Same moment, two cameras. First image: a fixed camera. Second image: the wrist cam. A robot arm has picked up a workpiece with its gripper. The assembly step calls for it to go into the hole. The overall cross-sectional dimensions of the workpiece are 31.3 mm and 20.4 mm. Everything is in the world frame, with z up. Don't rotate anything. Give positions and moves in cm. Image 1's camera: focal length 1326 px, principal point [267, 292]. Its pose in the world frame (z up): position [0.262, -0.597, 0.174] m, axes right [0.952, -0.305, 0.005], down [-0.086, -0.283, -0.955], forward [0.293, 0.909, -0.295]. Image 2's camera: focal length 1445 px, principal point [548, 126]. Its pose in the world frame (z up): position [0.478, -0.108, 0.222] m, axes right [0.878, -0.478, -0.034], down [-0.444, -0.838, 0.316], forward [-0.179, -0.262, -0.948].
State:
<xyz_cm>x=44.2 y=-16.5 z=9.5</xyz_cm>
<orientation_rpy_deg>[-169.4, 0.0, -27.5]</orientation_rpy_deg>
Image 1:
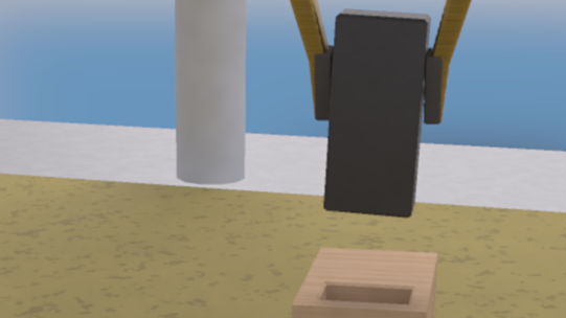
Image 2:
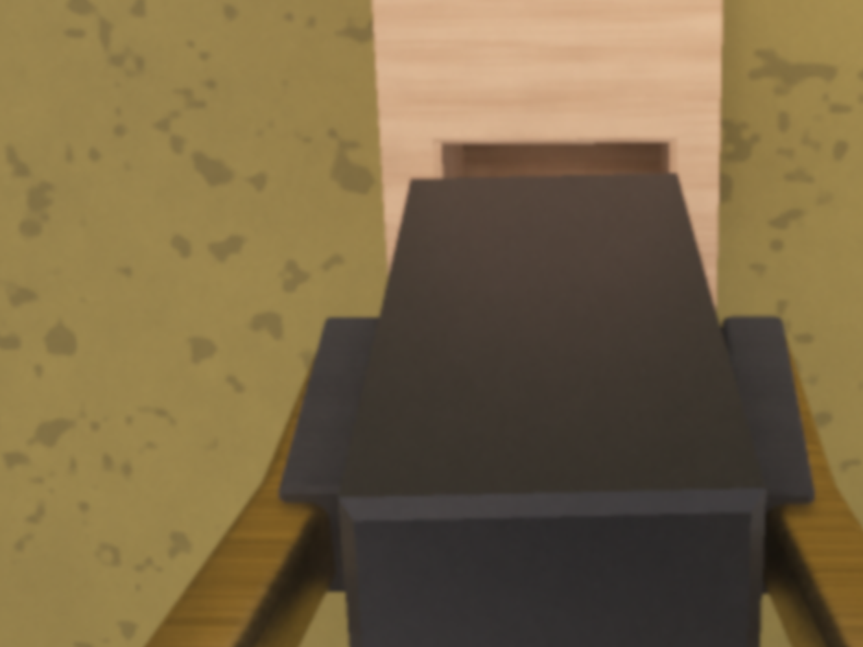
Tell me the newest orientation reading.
[-169.4, 0.0, -27.5]
